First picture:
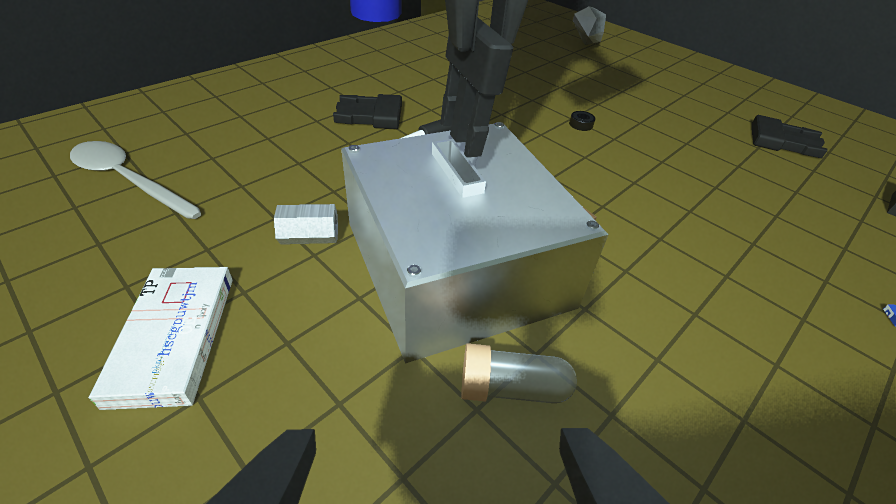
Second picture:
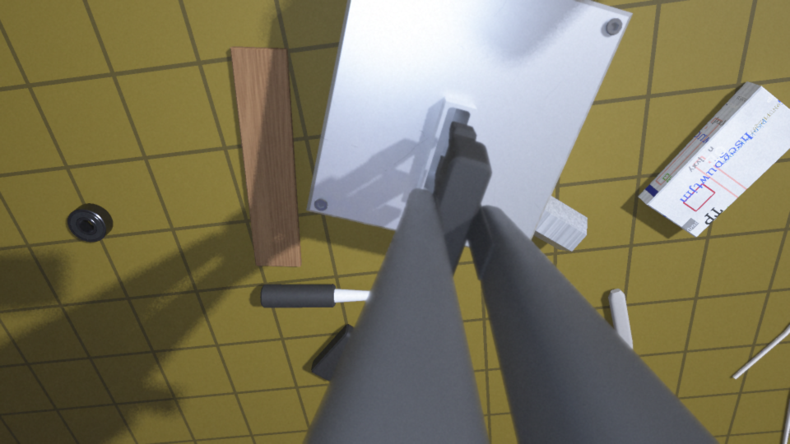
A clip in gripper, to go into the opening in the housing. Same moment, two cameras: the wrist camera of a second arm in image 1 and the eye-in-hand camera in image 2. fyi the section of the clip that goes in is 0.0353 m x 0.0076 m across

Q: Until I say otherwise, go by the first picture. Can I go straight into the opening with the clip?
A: Not yet. Tilt the clip's rear end 5 deg to the left and 2 deg toward the viewer, pivoting on its leading end. Then slide it straight in.

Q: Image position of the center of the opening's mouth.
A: (457, 160)

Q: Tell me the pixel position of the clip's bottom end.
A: (460, 138)

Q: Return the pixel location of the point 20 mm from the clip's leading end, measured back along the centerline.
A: (467, 97)

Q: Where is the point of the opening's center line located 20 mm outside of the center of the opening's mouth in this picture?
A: (461, 123)

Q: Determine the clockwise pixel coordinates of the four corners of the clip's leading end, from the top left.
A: (439, 122), (454, 121), (482, 156), (466, 157)

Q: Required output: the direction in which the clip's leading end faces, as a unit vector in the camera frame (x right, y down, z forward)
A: [-0.15, 0.73, 0.66]

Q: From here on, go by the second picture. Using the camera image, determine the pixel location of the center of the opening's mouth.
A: (445, 155)

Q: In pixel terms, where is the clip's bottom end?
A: (448, 167)

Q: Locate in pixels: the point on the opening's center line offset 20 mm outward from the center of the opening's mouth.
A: (450, 176)

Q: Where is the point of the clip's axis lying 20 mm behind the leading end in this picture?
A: (448, 188)

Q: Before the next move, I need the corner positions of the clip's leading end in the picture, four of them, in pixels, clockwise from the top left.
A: (451, 120), (473, 126), (445, 209), (425, 204)

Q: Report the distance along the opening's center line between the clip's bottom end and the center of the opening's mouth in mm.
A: 12.2 mm

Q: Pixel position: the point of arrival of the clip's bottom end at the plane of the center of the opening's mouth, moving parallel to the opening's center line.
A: (445, 155)

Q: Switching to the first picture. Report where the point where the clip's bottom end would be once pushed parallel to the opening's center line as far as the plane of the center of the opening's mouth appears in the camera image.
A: (458, 161)
